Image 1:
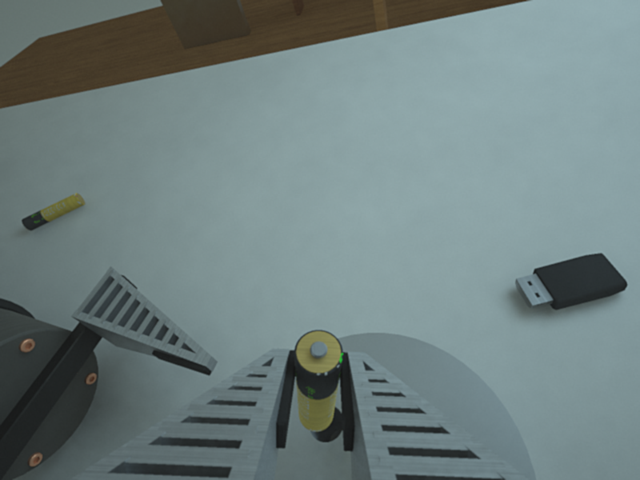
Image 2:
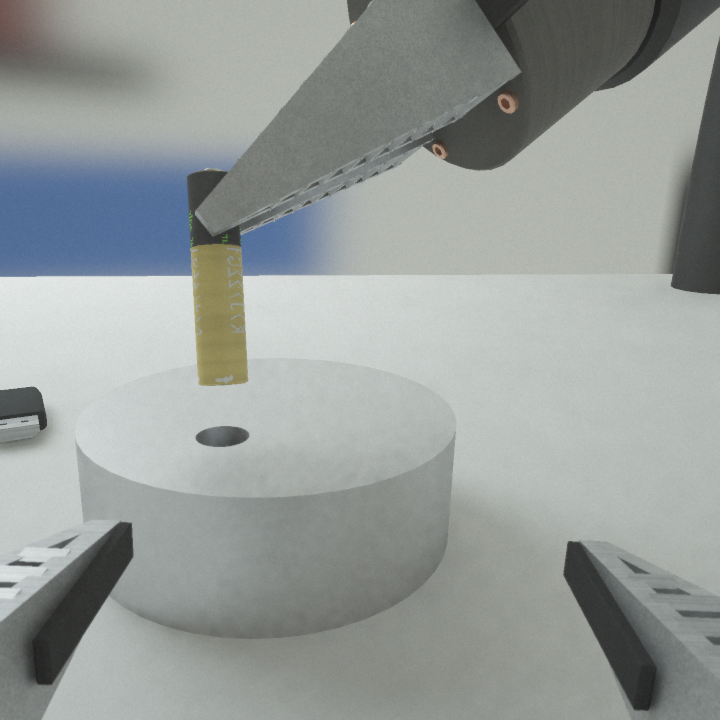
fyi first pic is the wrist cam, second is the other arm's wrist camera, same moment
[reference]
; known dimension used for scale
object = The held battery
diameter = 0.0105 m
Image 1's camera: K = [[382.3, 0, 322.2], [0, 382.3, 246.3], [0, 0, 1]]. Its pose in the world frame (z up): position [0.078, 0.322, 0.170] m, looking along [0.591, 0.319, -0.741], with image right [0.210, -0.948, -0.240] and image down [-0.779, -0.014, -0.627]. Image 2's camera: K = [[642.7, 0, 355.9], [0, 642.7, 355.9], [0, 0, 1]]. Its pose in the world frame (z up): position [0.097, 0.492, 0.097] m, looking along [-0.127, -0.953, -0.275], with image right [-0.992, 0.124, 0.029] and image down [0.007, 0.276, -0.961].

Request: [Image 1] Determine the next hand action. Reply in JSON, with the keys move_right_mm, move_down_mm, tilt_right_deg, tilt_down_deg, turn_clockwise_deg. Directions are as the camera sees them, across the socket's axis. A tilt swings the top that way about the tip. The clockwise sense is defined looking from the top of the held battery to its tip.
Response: {"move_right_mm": 0.3, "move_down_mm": -0.5, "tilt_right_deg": -15, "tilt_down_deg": -1, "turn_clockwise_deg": 0}
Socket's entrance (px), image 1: (326, 423)
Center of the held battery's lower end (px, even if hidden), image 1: (316, 413)
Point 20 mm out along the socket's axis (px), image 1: (310, 403)
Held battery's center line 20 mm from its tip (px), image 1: (317, 390)
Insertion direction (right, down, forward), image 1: [0.24, 0.63, 0.74]
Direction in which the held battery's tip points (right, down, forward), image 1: [-0.03, 0.64, 0.77]
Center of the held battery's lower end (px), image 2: (223, 384)
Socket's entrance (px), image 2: (222, 436)
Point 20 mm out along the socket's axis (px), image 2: (220, 347)
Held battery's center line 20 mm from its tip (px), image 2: (218, 289)
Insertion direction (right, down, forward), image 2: [-0.03, 0.96, 0.27]
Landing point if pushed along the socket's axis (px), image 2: (225, 436)
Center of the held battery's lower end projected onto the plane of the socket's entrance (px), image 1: (325, 424)
